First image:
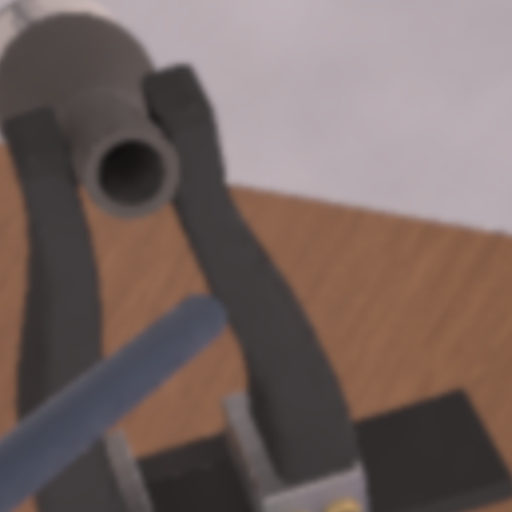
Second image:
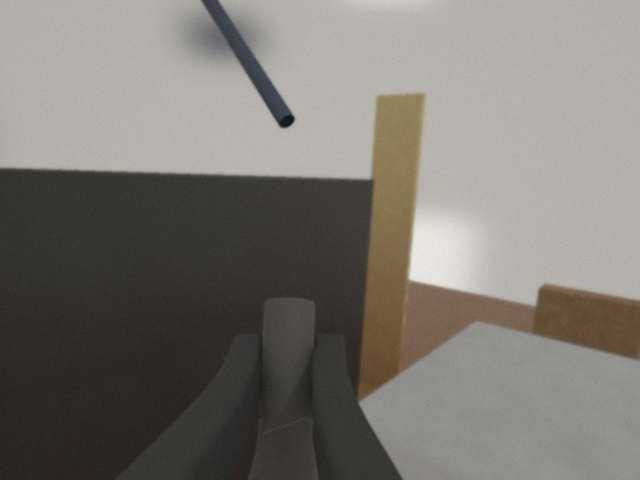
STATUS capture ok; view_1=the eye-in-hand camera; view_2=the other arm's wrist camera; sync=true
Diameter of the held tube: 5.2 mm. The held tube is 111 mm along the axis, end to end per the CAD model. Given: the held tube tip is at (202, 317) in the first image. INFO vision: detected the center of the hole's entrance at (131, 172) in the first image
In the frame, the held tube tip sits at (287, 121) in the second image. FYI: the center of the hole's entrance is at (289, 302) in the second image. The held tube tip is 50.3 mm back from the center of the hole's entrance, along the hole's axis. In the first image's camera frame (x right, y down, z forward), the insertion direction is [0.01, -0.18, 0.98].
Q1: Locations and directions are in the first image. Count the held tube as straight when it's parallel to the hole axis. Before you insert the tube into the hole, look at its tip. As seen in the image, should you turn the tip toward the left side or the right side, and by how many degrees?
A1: The left side, 30 degrees

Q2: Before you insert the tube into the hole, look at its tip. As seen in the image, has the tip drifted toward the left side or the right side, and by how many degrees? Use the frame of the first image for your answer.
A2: The right side, 30 degrees

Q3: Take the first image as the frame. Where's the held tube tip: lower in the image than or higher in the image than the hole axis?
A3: Lower

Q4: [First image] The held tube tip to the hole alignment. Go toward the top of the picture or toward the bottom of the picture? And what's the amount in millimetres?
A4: 4.7 mm up

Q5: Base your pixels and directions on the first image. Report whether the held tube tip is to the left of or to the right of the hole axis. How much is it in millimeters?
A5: 0.3 mm left
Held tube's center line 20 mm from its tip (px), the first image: (133, 372)
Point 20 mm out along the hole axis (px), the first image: (157, 207)
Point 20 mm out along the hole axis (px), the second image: (291, 228)
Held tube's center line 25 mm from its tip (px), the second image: (251, 66)
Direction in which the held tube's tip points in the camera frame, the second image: [0.46, 0.78, -0.42]
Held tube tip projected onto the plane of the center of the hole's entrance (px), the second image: (280, 299)
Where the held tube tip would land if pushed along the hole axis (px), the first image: (127, 207)

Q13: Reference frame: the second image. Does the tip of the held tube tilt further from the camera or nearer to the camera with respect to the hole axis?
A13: Nearer
